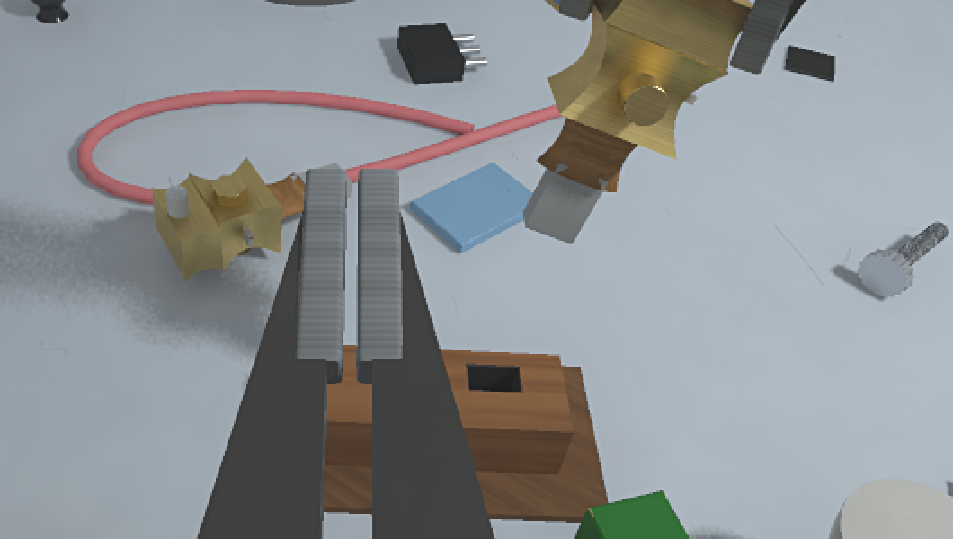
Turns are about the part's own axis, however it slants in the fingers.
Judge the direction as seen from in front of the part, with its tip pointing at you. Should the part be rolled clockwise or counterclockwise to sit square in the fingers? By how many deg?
23° counterclockwise
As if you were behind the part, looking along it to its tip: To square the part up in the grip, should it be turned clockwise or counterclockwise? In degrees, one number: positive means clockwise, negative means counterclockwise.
23
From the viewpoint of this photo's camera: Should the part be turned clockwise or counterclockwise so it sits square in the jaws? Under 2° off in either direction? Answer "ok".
clockwise
